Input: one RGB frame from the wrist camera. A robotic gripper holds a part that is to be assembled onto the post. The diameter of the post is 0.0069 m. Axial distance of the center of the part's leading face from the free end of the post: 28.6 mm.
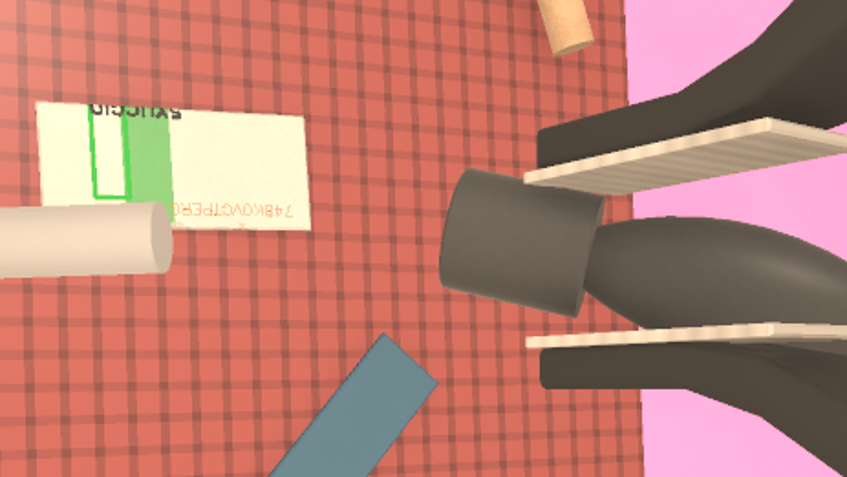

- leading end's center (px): (455, 227)
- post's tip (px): (162, 237)
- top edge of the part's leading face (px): (468, 166)
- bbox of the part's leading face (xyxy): [437, 166, 472, 287]
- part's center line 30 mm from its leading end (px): (769, 297)
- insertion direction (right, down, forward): [-1.00, 0.03, 0.06]
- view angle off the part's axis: 79.4°
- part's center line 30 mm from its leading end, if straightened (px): (773, 216)
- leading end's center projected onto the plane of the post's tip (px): (162, 237)
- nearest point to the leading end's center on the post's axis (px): (455, 227)
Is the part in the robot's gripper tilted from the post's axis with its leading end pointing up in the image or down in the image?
up
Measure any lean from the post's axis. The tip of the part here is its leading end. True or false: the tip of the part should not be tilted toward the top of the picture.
True
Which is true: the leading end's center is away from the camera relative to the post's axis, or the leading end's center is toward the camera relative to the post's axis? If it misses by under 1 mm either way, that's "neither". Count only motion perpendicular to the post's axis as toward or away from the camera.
neither
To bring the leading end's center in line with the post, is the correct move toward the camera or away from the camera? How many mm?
0 mm
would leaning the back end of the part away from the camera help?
yes
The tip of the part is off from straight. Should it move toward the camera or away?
toward
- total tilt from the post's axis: 16.1°
